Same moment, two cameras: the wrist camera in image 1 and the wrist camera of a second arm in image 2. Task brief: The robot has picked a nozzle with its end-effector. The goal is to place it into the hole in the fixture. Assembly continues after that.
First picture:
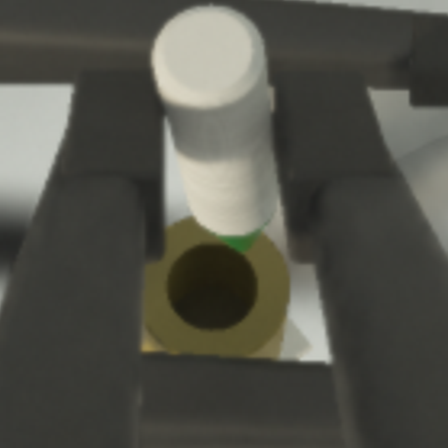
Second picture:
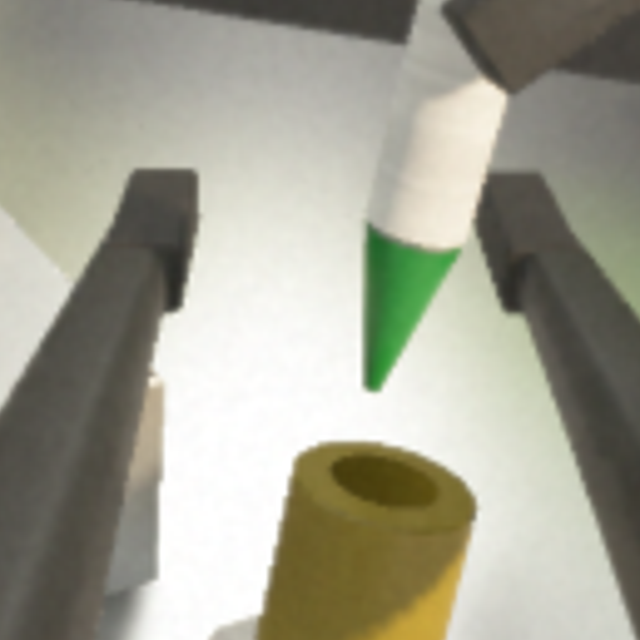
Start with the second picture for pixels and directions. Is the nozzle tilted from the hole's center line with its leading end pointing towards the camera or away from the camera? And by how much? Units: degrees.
away, 5°
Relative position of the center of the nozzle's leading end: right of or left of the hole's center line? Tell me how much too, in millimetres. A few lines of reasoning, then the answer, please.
Leading end at (371, 389), hole at (385, 480)
Gap along the axis ≈ 7.5 mm
Pushed straight in, it lands at (355, 460)
Its miss has a component of 33.5 px left
Scale that way ≈ 10.46 px/mm
Offset = 33.5 / 10.46 = 3.2 mm
=> left, 3.2 mm
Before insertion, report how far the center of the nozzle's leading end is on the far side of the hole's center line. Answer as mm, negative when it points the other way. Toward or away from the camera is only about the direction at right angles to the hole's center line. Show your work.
The second picture: leading end at (371, 389), hole at (385, 480)
The first picture: leading end at (243, 244), hole at (212, 286)
Let g be the gap along the axis, d the offset away from the second picture's camera, and s the offset to the right in the second picture
s ≈ -3.2 mm
In the second picture it looks 8.0 mm out along the axis: 0.91 g + 0.42 d + 0.01 s = 8.0
In the first picture it looks 3.3 mm across the axis (right is positive): 0.98 d - 0.19 s = 3.3
Solving: g = 7.6 mm, d = 2.7 mm
=> +2.7
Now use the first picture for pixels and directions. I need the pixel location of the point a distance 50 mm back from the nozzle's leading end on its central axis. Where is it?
(209, 62)
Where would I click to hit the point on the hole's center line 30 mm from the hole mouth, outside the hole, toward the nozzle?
(216, 192)
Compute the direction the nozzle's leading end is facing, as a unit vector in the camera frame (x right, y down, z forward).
[0.09, 0.43, 0.90]
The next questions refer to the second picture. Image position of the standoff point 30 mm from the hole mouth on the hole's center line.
(454, 179)
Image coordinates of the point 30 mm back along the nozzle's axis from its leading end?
(450, 95)
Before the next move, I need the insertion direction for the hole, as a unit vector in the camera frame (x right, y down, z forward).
[-0.20, 0.96, 0.19]
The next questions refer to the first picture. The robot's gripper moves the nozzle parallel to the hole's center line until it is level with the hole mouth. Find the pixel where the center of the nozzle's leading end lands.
(241, 266)
